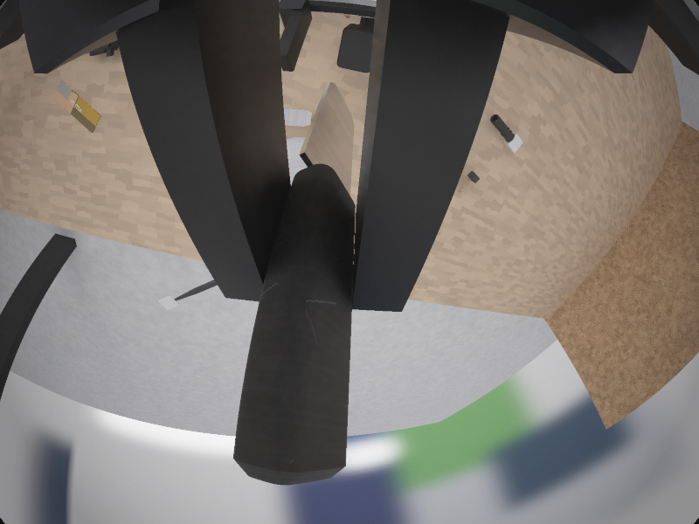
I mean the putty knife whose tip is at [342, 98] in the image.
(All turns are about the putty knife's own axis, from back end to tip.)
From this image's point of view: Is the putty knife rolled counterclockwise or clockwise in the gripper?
Counterclockwise
